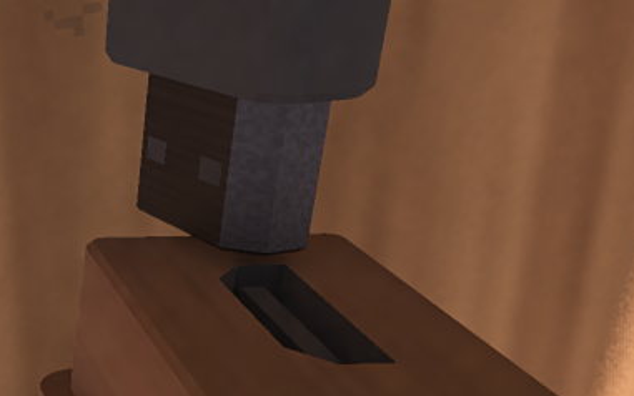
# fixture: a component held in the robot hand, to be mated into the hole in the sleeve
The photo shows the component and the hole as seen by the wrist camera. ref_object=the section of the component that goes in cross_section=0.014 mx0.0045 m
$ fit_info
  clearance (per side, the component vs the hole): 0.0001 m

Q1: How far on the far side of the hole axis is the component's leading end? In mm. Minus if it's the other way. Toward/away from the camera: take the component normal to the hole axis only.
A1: 12.3
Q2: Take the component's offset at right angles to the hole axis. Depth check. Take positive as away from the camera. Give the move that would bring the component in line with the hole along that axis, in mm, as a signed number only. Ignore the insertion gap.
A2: -12.3
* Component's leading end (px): (206, 225)
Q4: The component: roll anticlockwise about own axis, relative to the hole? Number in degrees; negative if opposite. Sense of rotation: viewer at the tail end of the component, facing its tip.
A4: 14
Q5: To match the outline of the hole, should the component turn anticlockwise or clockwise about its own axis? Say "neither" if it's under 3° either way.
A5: Clockwise
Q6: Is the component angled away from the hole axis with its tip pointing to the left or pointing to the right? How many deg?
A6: Right, 2°
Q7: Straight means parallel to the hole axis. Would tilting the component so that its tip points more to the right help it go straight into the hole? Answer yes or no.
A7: no
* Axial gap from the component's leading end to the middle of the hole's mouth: 0.4 mm
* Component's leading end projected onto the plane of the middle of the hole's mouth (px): (205, 231)
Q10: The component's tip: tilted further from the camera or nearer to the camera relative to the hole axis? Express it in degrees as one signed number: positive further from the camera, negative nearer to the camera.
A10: -1
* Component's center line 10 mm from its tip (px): (227, 57)
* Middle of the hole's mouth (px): (291, 309)
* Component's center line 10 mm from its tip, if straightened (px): (233, 58)
